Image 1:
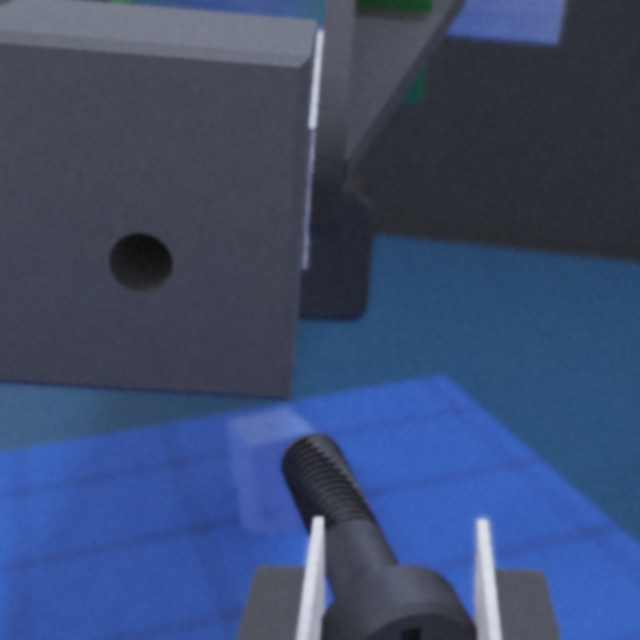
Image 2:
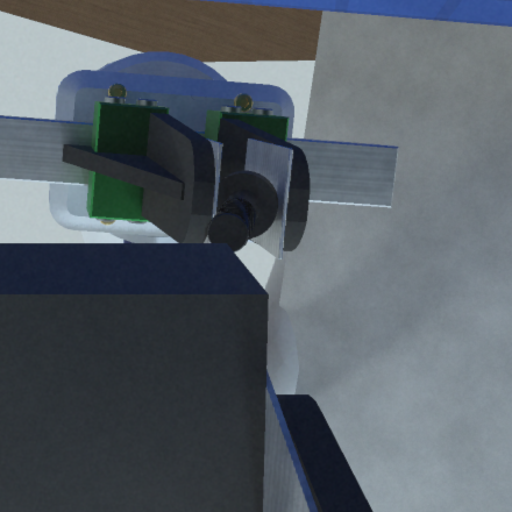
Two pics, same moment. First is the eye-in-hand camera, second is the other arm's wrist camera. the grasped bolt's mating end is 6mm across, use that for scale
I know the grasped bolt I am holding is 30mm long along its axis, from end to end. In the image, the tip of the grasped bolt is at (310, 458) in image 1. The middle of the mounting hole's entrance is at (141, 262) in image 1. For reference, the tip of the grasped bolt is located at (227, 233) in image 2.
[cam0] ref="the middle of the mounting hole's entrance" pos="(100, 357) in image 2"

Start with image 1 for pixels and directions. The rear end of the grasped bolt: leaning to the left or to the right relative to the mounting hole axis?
right

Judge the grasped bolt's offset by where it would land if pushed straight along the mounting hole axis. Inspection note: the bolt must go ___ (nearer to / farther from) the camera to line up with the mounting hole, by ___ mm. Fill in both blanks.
Nearer to, 10.0 mm

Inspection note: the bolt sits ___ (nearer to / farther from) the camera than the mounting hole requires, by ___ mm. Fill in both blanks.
Farther from, 10.0 mm
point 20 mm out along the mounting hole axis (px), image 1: (99, 346)
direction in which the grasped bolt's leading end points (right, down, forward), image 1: [-0.31, -0.37, 0.88]
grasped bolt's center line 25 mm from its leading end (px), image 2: (243, 206)
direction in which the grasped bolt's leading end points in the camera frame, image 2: [-0.27, 0.12, -0.96]
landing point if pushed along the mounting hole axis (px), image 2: (245, 253)
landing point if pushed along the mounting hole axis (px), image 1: (313, 393)

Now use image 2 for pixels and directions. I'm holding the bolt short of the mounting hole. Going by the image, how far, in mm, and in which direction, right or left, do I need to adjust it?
21.6 mm, left
